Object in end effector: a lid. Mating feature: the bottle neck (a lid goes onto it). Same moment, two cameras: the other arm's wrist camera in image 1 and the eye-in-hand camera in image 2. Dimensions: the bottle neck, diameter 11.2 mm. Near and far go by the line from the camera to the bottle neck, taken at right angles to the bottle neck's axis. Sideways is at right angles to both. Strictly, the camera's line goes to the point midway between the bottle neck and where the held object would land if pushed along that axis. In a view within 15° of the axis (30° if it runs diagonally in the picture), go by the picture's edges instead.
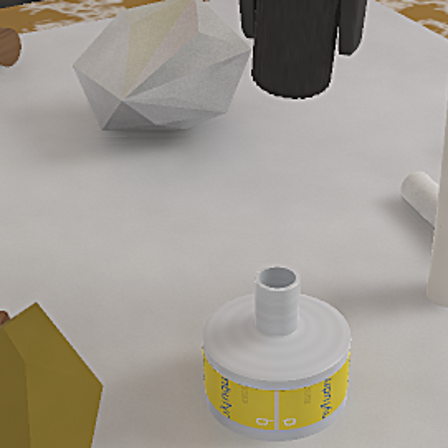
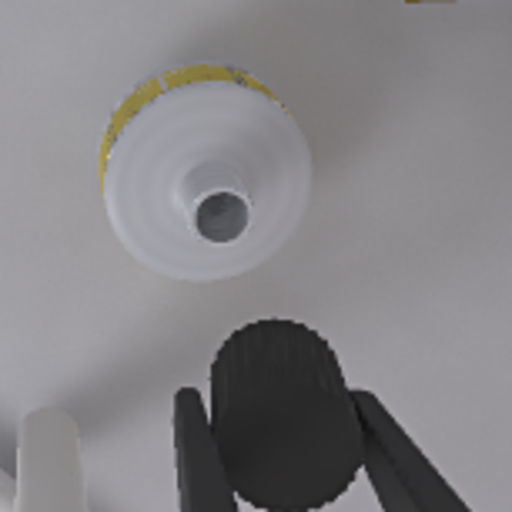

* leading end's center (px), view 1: [291, 76]
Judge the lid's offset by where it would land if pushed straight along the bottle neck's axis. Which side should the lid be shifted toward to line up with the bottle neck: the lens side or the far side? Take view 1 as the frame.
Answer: the lens side
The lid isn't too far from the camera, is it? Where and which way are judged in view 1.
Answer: Yes, it is.
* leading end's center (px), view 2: [274, 378]
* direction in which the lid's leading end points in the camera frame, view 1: [-0.07, 0.63, 0.78]
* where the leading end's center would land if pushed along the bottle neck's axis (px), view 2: [219, 250]
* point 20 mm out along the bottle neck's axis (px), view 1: [278, 205]
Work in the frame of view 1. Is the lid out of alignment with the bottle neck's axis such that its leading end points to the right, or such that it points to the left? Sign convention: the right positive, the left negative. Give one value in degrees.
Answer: -4
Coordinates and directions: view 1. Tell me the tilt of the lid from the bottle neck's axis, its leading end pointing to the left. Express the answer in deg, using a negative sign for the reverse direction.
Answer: 4
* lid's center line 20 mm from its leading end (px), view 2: [284, 434]
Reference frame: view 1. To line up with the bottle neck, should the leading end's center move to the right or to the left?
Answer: left
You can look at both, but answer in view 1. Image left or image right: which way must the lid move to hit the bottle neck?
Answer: Image left
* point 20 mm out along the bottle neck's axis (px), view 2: [242, 260]
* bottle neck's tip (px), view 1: [277, 277]
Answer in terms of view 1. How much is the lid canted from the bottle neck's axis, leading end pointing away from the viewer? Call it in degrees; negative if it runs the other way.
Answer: 10
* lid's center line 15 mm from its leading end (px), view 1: [298, 10]
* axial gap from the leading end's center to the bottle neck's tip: 48 mm
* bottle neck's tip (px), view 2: [222, 217]
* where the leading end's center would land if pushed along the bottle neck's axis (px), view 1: [287, 265]
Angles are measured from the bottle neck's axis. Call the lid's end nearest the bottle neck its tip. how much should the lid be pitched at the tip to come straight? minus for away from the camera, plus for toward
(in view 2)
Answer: +10°
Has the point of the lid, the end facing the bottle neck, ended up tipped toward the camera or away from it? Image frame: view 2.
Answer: Away from it
